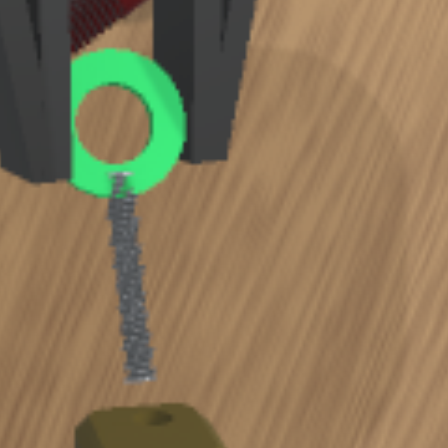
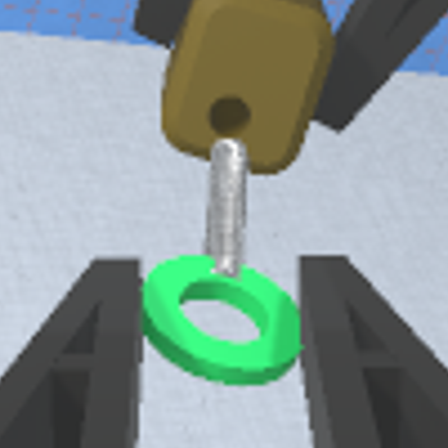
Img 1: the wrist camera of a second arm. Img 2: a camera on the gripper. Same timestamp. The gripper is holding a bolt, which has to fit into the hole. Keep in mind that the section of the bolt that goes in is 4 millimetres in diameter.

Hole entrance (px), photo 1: (152, 418)
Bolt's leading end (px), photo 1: (140, 381)
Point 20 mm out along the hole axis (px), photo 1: (152, 243)
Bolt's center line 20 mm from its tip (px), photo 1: (121, 201)
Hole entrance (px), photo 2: (229, 116)
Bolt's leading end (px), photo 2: (229, 153)
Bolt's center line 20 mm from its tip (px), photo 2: (223, 266)
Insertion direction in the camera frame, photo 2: [0.01, -0.35, 0.94]
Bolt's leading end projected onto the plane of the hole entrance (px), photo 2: (228, 144)
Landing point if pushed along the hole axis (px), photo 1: (140, 409)
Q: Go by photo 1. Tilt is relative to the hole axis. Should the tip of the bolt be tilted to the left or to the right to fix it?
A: The tip should be tilted to the left.
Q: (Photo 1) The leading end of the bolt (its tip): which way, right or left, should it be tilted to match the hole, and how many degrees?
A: Left, 5.9°
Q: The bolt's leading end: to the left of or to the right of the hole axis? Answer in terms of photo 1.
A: Left
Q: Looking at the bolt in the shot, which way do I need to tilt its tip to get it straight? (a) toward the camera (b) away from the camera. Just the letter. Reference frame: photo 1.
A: b
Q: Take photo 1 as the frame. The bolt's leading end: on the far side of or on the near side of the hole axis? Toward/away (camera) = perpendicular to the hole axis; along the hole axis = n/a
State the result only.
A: Far side
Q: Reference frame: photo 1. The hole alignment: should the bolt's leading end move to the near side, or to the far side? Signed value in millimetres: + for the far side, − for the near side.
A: -2.8
